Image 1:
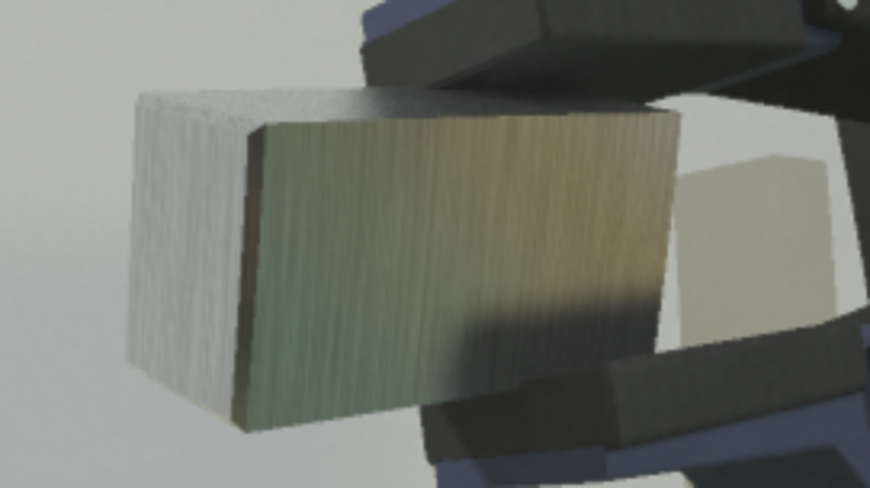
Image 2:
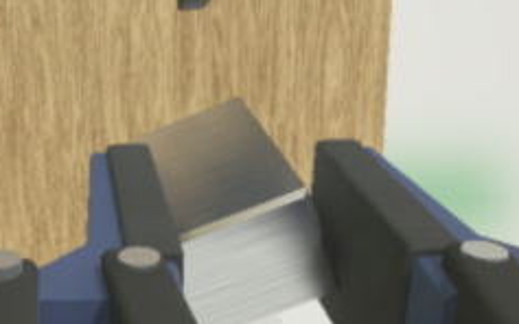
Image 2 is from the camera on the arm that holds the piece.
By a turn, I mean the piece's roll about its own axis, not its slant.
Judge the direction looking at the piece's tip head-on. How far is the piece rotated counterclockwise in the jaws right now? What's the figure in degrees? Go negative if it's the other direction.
-22.1
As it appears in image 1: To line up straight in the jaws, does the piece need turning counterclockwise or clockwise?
counterclockwise
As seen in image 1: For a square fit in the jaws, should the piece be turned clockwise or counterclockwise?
counterclockwise
